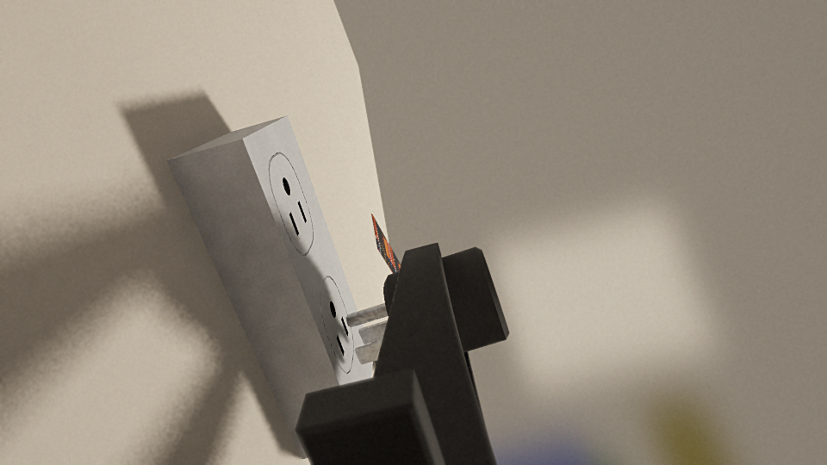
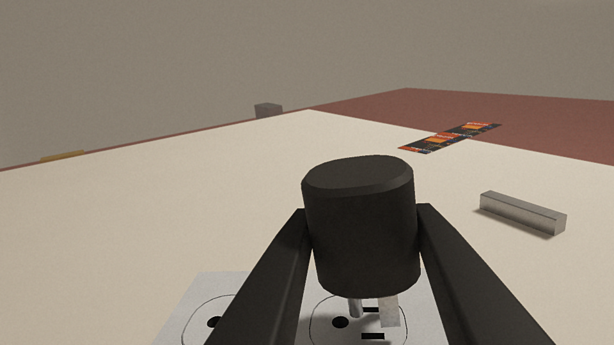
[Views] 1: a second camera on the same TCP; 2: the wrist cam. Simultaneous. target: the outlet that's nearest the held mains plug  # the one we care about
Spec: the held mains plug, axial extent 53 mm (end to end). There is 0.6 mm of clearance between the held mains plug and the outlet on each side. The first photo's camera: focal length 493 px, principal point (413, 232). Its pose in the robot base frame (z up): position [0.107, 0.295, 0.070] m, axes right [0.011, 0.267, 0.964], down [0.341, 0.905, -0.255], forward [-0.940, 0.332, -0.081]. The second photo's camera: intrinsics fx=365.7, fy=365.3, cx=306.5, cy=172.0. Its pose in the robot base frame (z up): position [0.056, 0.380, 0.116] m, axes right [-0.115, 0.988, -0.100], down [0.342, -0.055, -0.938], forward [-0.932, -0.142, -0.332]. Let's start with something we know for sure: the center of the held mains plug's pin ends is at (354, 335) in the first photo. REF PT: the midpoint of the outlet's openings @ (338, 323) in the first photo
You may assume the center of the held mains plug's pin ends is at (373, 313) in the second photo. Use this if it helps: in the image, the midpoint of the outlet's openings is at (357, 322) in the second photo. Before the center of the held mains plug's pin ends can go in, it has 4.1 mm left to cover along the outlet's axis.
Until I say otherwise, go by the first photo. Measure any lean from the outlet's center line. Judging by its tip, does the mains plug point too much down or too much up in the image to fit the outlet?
down

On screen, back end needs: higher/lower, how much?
Lower, 3°
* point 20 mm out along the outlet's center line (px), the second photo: (353, 273)
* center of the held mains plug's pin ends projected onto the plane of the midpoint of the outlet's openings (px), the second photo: (374, 322)

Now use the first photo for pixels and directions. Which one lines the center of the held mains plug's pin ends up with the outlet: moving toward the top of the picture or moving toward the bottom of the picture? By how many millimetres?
up, 5.3 mm

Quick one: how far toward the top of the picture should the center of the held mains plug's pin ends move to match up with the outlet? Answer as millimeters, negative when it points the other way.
5.3

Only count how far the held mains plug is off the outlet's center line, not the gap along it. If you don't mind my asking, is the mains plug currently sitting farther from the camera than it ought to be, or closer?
farther

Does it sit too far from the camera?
Yes.
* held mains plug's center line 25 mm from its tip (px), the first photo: (419, 314)

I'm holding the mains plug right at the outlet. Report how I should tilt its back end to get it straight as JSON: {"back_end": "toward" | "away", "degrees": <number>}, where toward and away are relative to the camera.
{"back_end": "away", "degrees": 2}
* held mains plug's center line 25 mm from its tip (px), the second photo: (365, 250)
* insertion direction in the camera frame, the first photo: [-0.96, 0.25, 0.08]
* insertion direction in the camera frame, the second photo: [0.10, 0.94, 0.33]
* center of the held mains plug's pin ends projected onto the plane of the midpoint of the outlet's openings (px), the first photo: (343, 337)
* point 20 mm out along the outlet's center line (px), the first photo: (392, 309)
